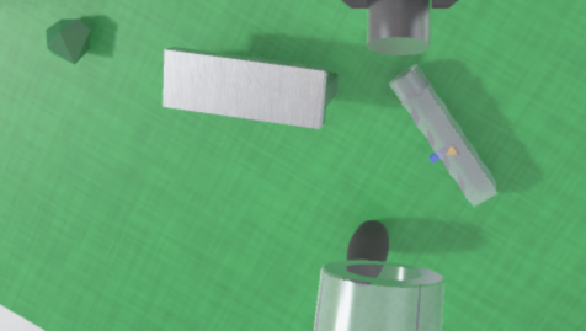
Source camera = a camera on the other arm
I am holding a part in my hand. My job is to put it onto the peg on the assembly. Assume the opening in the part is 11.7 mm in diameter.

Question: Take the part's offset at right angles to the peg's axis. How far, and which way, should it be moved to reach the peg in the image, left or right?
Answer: 2 mm right
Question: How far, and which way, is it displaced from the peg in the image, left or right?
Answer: 2 mm left
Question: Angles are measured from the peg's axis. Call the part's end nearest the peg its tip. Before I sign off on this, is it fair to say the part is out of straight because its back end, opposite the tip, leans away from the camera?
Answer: Yes
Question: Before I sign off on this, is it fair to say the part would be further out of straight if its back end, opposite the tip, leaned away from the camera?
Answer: Yes
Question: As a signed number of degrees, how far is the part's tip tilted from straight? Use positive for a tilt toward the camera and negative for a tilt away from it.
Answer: +2°
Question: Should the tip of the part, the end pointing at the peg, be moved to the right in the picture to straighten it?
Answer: No
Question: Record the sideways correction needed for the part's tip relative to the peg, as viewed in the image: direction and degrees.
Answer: Left, 4°
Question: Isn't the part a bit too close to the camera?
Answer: Yes
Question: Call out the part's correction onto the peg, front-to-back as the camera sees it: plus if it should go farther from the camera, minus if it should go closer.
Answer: +2 mm
